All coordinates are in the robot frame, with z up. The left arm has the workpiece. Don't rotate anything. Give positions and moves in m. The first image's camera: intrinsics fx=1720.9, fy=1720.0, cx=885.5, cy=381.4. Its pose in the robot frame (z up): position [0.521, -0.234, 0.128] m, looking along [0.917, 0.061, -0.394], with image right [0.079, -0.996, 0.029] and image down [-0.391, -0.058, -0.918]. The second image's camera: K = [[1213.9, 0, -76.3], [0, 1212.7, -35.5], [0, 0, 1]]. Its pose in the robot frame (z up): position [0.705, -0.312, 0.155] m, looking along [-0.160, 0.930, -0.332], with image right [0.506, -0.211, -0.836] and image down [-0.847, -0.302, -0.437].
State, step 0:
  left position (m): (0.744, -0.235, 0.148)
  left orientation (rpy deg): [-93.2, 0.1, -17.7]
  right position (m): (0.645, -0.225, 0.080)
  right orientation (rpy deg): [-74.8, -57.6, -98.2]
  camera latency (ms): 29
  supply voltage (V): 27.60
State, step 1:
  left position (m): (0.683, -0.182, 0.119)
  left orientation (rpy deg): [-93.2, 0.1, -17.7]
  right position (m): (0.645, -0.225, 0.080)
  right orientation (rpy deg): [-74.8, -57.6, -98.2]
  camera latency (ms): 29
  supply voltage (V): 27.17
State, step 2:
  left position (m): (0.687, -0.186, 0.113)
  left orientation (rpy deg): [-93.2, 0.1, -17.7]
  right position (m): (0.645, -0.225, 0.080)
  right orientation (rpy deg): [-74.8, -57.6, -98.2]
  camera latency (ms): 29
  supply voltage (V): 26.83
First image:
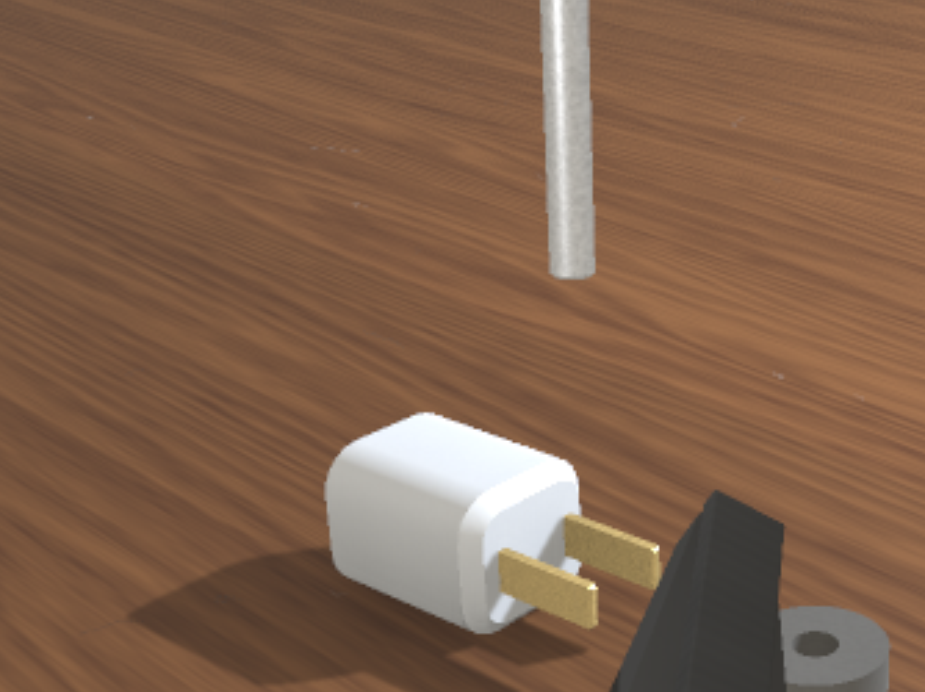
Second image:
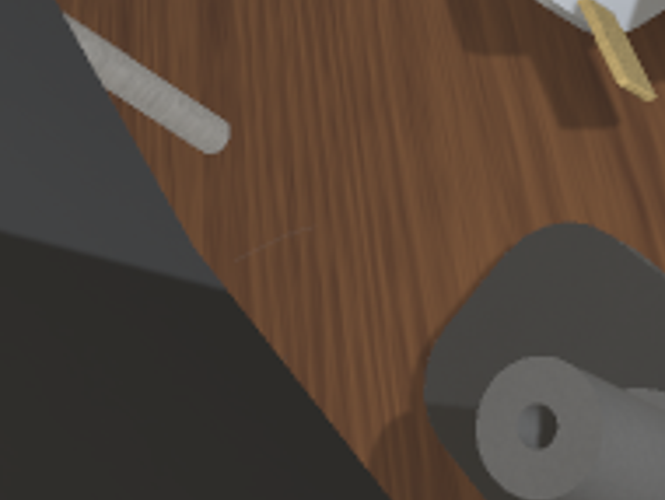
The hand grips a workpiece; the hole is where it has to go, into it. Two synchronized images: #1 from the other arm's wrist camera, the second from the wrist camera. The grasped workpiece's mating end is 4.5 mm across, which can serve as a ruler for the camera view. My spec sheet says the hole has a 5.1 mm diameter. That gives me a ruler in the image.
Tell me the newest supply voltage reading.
26.83 V
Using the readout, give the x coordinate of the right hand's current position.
0.645 m
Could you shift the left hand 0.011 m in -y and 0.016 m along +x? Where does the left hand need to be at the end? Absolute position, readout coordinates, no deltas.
(0.703, -0.197, 0.113)
